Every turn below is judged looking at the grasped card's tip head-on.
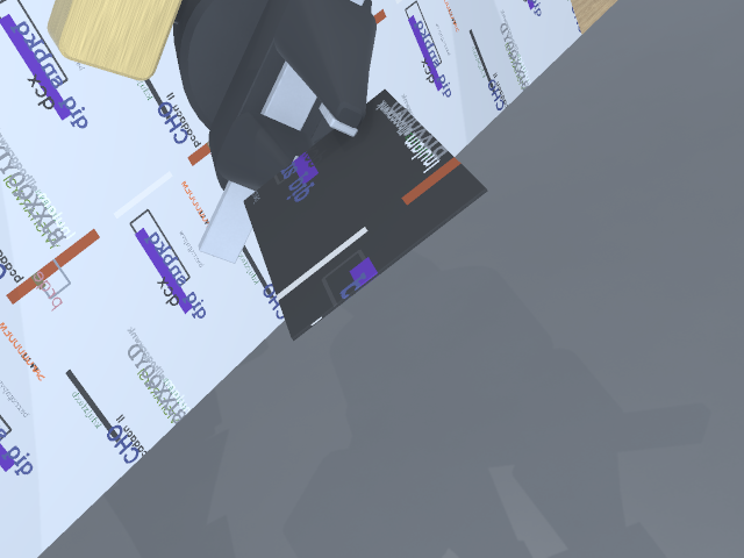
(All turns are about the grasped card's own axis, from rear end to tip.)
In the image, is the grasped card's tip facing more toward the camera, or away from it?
Toward

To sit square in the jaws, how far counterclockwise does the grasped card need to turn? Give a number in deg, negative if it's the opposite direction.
26.7
